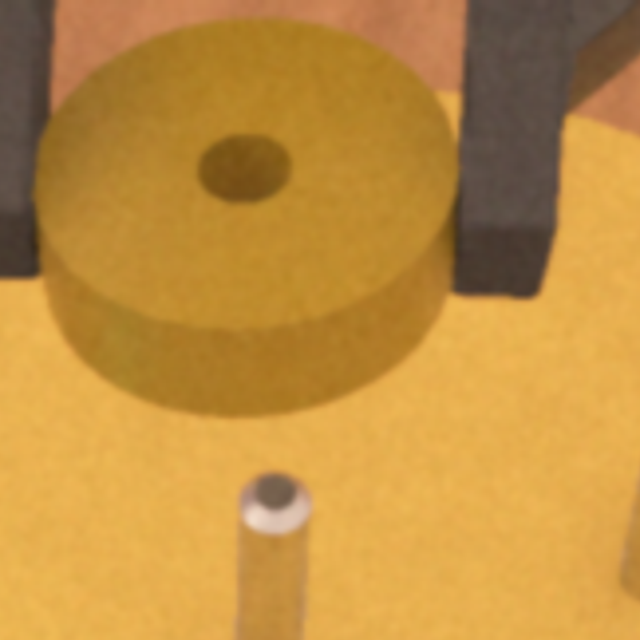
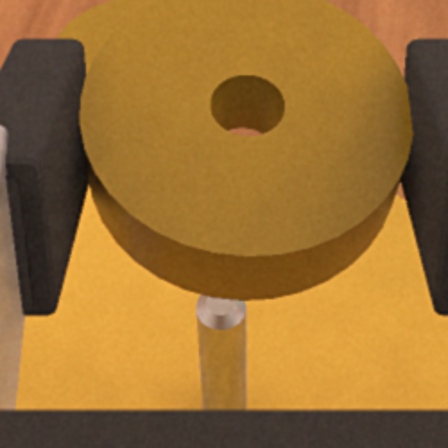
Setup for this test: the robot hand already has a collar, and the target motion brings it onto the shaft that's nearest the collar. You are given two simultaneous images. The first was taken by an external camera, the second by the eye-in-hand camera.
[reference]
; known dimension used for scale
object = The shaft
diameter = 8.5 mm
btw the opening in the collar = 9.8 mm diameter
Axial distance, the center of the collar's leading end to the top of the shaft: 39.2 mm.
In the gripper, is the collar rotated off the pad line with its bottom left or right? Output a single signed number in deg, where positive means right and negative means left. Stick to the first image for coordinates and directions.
3
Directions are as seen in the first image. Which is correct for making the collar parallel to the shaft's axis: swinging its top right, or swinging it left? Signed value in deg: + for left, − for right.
-3
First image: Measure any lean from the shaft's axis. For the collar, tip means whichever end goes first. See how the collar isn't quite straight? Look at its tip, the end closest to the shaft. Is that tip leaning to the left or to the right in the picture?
Right
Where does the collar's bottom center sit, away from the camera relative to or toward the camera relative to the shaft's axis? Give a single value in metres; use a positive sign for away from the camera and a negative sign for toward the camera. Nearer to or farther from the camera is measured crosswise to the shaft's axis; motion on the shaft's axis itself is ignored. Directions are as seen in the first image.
0.0004
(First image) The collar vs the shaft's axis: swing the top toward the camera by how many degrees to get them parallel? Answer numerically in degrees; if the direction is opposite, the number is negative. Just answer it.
6
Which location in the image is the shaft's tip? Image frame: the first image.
(275,493)
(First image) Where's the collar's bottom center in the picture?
(248,263)
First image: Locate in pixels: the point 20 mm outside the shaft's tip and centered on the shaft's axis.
(279,383)
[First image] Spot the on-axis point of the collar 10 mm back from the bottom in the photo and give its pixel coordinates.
(245,189)
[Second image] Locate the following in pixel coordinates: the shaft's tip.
(220,301)
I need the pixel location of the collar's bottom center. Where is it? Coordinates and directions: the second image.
(243,157)
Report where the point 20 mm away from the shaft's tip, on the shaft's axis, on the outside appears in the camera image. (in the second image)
(218,234)
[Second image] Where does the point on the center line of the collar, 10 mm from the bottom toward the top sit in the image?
(246,116)
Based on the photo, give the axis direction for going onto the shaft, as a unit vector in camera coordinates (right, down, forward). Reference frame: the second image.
[0.00, 0.69, 0.72]
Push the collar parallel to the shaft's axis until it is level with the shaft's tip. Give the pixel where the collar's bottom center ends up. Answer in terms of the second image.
(243,303)
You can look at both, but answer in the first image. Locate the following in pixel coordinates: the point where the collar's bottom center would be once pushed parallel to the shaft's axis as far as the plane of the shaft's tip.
(243,489)
